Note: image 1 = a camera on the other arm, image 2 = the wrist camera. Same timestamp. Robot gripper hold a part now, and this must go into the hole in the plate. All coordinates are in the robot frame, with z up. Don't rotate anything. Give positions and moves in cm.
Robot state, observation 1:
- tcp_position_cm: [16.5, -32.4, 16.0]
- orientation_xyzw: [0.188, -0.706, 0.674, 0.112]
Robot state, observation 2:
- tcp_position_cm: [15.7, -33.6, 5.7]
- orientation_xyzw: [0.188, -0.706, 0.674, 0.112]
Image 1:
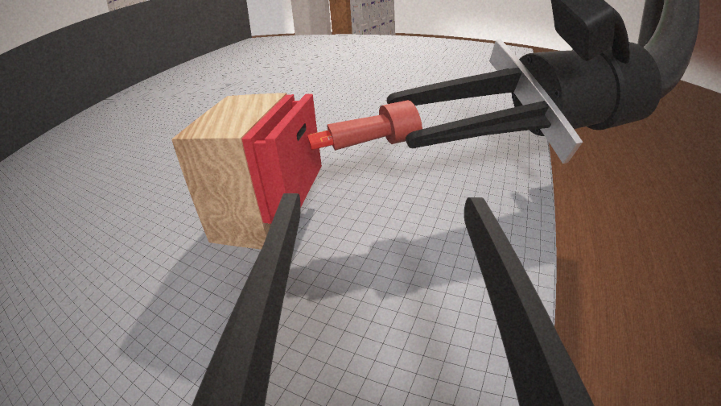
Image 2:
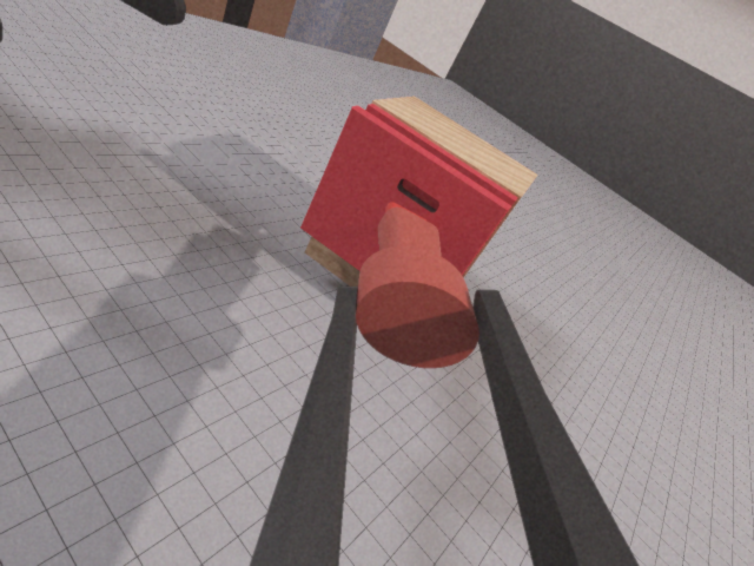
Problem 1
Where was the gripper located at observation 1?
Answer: [16.5, -32.4, 16.0]

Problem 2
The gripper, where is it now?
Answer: [15.7, -33.6, 5.7]

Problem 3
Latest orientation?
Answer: [0.188, -0.706, 0.674, 0.112]
